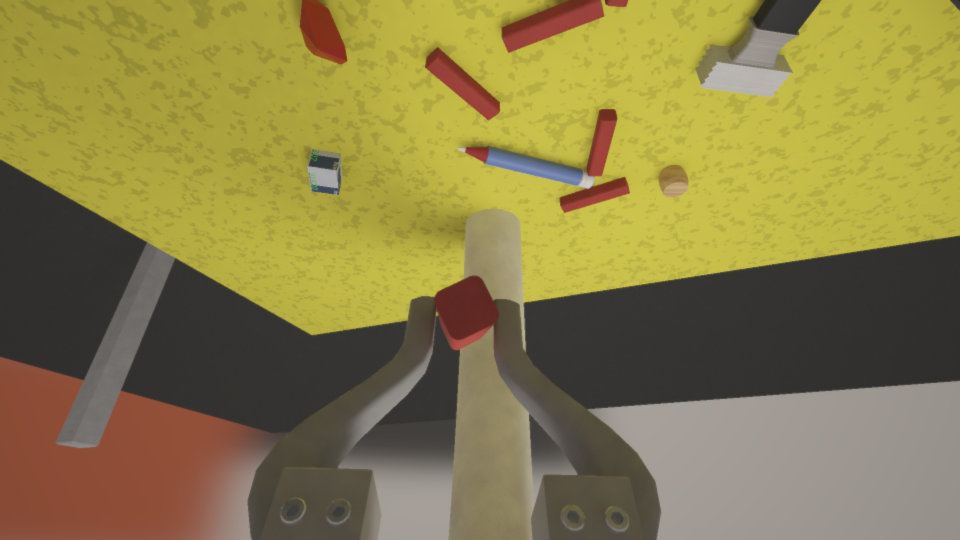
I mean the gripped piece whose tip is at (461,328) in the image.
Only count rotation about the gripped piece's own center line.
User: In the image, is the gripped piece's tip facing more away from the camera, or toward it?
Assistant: away
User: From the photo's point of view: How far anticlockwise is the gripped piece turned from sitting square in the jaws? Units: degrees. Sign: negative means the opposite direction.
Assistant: 28
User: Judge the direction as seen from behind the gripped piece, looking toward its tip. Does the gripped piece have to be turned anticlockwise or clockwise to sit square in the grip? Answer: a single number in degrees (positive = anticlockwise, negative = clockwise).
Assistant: -28
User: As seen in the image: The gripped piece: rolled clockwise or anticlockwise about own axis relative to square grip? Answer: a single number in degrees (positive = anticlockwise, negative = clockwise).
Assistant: 28
